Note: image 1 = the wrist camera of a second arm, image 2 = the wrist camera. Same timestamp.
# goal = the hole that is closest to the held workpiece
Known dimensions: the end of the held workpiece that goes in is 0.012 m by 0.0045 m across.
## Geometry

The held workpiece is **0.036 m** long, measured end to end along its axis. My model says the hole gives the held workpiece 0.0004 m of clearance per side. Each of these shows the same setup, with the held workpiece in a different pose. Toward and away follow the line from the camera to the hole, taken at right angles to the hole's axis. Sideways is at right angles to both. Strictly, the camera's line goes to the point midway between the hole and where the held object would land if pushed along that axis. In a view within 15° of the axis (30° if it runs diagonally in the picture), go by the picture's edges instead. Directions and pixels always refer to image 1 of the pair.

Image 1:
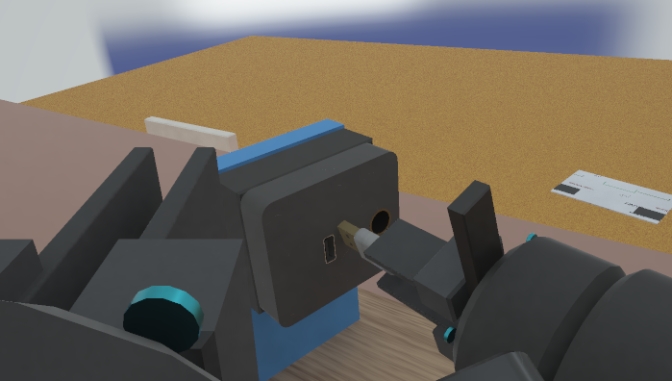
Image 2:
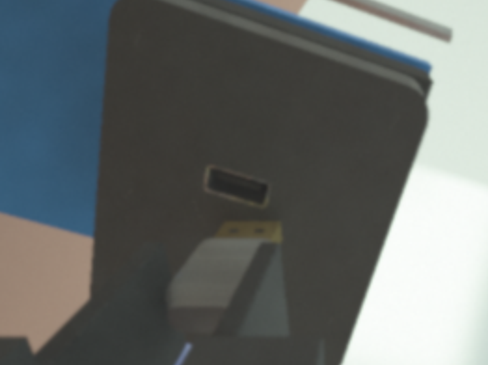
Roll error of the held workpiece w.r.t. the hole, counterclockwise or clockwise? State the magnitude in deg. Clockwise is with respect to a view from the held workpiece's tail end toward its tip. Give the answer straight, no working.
counterclockwise, 18 degrees
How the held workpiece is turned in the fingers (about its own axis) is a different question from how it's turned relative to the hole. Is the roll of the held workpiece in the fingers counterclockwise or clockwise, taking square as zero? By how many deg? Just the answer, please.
0 degrees
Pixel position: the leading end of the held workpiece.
(344, 232)

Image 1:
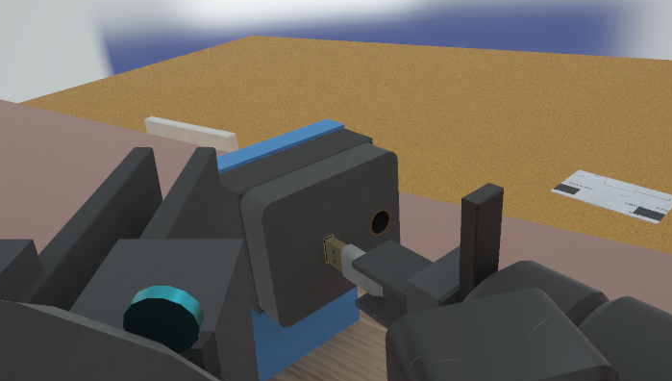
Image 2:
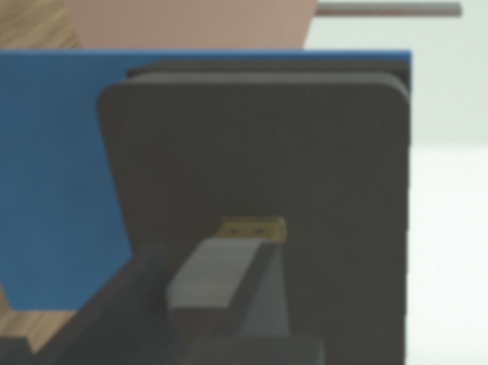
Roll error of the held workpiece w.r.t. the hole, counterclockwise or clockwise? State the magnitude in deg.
0 degrees
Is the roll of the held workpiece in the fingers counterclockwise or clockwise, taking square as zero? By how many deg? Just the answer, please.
0 degrees
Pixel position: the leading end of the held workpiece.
(329, 249)

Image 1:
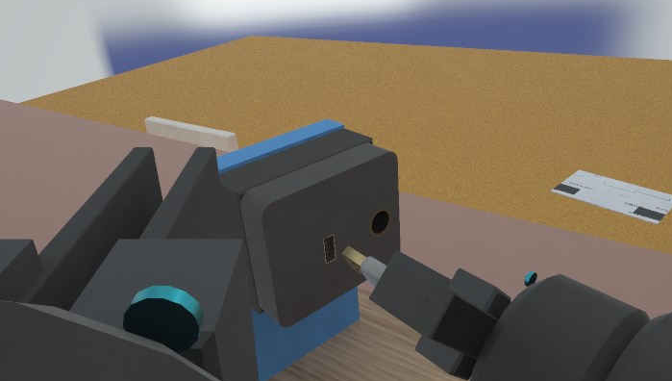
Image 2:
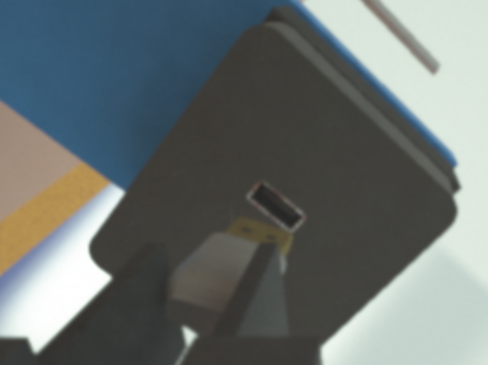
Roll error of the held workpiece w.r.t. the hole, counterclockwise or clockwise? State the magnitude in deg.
counterclockwise, 27 degrees
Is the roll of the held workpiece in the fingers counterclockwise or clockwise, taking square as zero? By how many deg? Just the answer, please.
clockwise, 17 degrees
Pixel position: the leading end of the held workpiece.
(349, 256)
